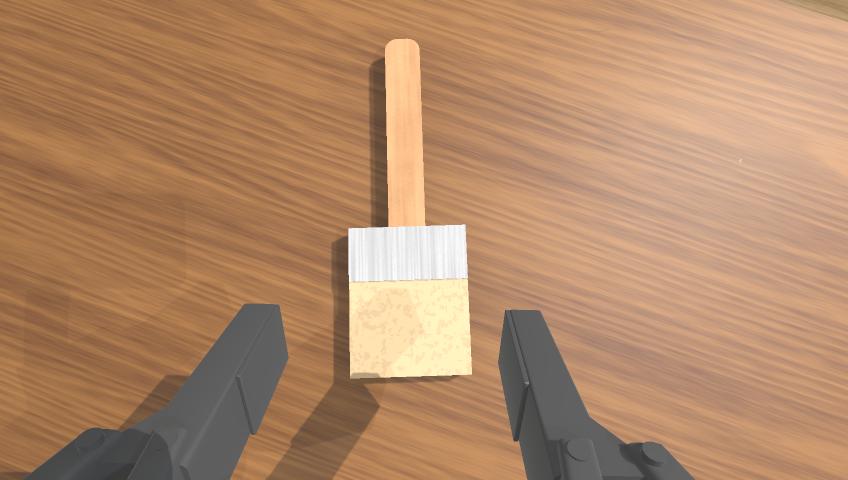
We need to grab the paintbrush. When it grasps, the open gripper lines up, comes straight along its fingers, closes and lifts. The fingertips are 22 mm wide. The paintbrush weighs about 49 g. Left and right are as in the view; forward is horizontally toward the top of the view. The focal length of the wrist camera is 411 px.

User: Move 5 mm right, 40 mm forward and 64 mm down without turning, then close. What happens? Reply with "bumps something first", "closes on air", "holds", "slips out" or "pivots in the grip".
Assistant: holds
